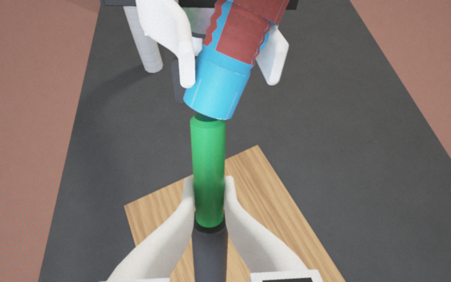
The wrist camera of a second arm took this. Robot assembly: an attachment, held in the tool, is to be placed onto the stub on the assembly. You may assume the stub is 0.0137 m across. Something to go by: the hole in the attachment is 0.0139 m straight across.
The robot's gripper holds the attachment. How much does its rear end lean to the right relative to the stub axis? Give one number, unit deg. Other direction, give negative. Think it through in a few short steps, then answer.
Leading end at (207, 107)
30 mm back along its center line: (240, 23)
If it were straight, that would be at (206, 16)
The difference has a component of 34.3 px to the right
At about 3.18 px/mm, that's 34.3 / 3.18 = 10.8 mm
Its rear end leans asin(10.8 / 30) = 21° that way, so its leading end points to the left
Answer: 21
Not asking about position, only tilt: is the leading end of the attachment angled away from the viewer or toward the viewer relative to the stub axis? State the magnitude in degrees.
toward, 4°
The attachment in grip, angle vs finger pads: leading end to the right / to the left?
left
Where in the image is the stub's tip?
(208, 116)
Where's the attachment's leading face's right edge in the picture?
(231, 115)
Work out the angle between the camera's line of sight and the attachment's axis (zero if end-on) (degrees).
73°
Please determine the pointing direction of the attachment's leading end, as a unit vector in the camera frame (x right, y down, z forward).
[-0.38, 0.84, 0.39]
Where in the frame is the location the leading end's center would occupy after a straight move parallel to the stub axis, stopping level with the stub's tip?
(208, 116)
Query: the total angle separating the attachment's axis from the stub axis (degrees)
21°
